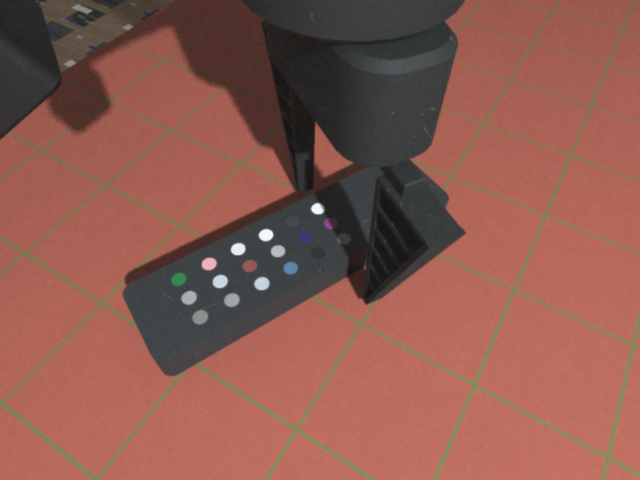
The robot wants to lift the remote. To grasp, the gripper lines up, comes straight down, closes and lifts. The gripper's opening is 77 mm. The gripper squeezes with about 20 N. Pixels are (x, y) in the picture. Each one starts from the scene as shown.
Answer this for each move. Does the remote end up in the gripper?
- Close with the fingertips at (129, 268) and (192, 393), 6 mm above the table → Yes.
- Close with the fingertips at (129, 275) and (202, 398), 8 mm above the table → Yes.
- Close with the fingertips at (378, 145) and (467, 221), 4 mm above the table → No.
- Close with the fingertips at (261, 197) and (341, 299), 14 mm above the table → Yes.
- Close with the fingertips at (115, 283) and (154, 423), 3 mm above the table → No.
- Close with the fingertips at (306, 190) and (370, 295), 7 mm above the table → Yes.
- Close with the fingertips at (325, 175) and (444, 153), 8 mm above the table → No.
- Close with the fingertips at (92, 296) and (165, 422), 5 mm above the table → No.
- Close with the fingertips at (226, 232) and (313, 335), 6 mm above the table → Yes.
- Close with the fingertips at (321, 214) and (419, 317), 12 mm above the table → No.
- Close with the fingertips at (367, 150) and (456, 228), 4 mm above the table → Yes.
